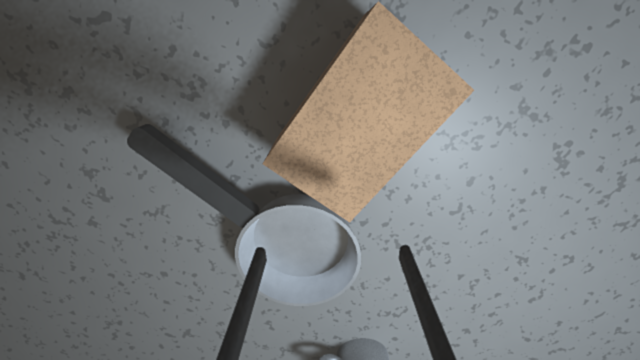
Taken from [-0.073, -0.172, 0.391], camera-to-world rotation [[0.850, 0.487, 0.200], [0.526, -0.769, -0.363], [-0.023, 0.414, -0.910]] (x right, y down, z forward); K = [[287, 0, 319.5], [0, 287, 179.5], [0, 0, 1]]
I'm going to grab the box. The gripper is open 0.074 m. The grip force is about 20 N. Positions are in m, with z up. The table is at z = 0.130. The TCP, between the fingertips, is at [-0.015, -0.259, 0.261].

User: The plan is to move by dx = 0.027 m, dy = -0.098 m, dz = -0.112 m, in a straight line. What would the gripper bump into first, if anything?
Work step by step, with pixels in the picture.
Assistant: Path of the gripper's tip: [332, 253] to [301, 258]
Height above the table: 0.131 m to 0.019 m
Nothing is in the way.
Answer: Nothing
